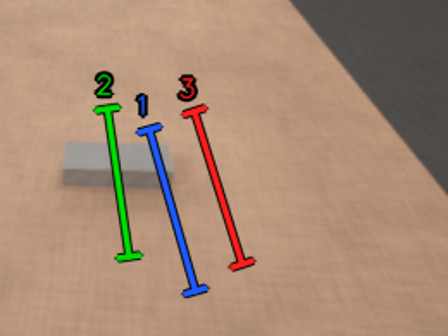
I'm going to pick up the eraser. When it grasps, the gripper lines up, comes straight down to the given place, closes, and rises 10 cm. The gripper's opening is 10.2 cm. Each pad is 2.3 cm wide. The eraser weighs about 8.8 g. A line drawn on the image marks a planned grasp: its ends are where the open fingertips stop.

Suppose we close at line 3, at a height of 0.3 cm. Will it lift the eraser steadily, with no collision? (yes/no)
no
